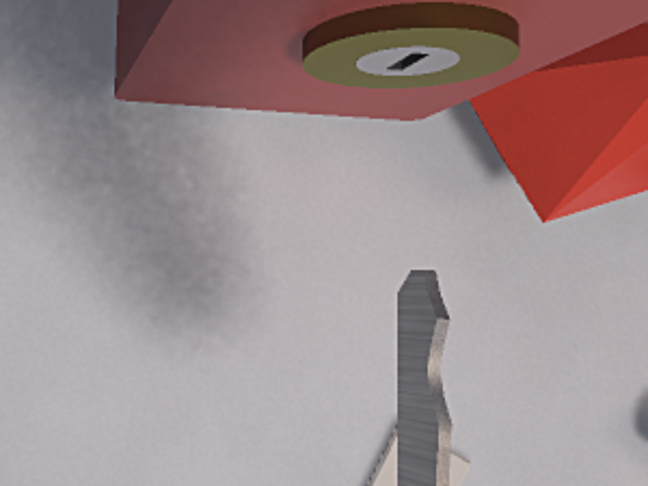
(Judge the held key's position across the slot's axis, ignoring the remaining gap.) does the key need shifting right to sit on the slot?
no
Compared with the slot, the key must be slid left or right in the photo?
Left
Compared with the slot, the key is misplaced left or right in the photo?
Right
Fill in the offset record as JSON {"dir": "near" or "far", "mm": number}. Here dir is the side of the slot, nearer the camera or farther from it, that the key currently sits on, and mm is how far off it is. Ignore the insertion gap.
{"dir": "near", "mm": 4.3}
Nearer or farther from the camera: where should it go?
farther
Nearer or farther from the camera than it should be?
nearer
